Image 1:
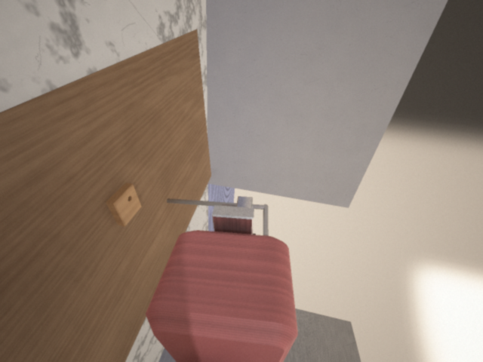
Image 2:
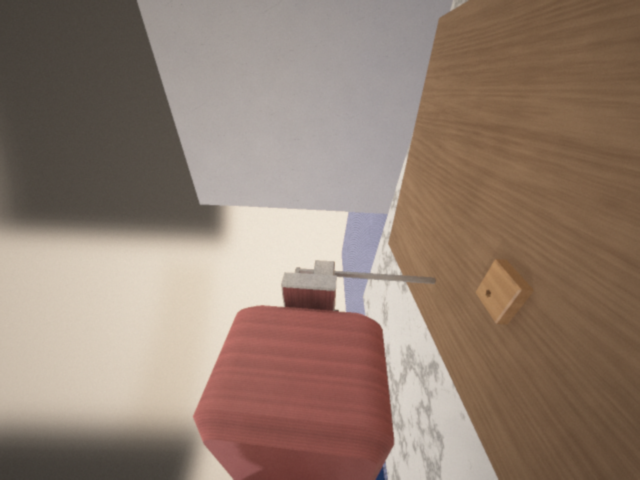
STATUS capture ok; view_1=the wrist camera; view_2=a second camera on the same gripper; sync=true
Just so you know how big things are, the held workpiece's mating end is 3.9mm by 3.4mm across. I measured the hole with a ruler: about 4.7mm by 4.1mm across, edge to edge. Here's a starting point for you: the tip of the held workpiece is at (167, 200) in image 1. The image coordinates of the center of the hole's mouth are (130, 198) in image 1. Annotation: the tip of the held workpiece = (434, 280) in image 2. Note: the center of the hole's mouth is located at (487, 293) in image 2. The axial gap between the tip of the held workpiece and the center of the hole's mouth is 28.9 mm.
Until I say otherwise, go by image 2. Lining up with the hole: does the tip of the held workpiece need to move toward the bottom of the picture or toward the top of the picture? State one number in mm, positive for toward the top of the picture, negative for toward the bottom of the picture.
-6.0
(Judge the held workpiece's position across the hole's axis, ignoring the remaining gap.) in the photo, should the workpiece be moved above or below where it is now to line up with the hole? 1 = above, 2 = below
2
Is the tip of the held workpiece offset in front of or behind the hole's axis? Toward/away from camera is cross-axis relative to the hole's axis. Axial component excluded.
Behind
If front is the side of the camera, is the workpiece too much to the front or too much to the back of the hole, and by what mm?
Too much to the back, 3.9 mm.
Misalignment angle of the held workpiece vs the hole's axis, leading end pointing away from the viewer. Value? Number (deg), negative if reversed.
-7
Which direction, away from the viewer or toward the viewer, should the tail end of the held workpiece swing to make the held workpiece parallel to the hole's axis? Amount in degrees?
Toward, 7 degrees
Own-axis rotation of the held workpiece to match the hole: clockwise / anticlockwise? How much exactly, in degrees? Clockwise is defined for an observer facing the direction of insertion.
Hard to tell from this view: somewhere between 39 degrees clockwise and 10 degrees anticlockwise. I'd look again from closer, or from another side.
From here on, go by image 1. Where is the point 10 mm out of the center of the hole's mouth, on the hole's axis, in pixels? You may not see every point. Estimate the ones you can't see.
(141, 200)
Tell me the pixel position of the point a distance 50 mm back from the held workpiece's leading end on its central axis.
(226, 204)
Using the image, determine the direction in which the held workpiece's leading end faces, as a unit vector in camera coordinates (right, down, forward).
[-0.99, -0.06, 0.08]
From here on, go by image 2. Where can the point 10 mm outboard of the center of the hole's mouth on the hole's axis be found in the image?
(470, 292)
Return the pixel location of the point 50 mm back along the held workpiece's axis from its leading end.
(349, 274)
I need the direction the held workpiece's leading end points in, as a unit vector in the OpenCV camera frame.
[0.99, 0.06, -0.08]
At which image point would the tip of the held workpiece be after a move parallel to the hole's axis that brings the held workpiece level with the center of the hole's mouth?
(483, 282)
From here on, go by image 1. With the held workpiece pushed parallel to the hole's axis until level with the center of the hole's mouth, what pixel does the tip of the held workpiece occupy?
(135, 194)
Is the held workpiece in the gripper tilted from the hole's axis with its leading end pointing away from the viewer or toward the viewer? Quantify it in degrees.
Toward, 1 degree
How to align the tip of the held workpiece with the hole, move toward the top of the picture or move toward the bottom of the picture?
Down
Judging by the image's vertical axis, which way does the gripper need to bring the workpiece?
Down
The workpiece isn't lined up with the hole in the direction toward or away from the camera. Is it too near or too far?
Too far
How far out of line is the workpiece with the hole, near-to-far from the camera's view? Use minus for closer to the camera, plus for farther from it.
+5.8 mm
